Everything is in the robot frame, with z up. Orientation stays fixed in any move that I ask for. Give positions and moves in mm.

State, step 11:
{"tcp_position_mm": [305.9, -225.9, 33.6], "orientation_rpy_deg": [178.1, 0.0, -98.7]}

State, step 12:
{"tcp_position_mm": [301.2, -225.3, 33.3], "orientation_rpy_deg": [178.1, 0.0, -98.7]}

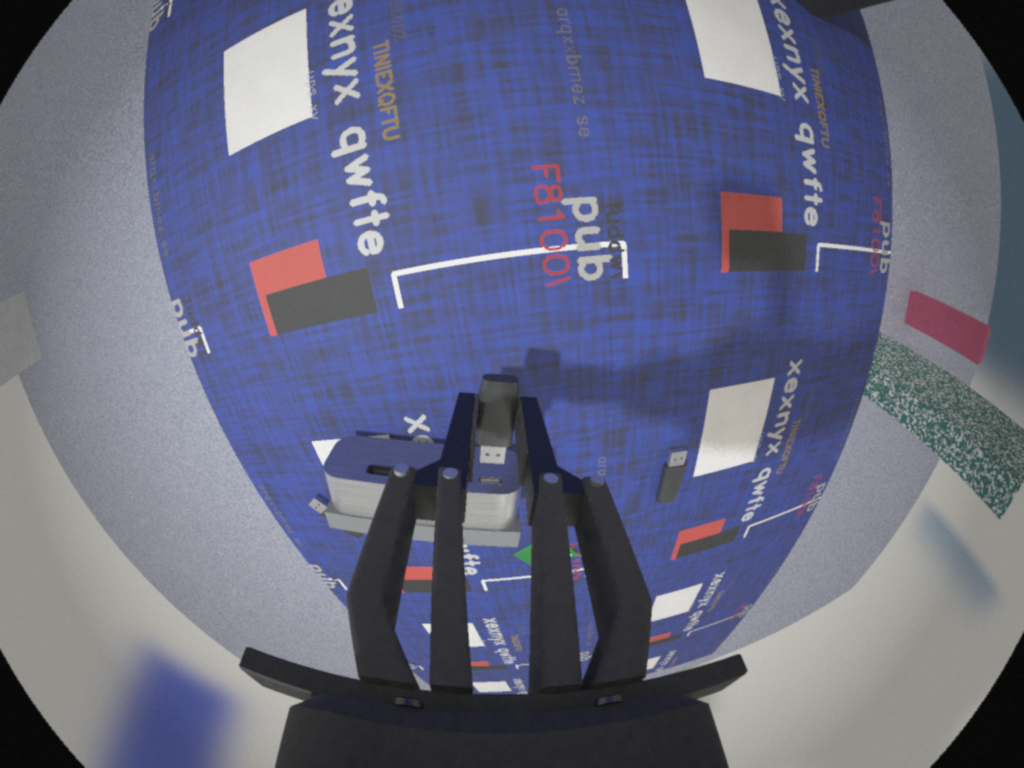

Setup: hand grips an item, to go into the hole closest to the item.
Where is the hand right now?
[301.2, -225.3, 33.3]
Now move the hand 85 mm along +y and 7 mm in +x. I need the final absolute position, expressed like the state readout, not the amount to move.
[308.2, -140.3, 33.3]
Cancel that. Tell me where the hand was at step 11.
[305.9, -225.9, 33.6]
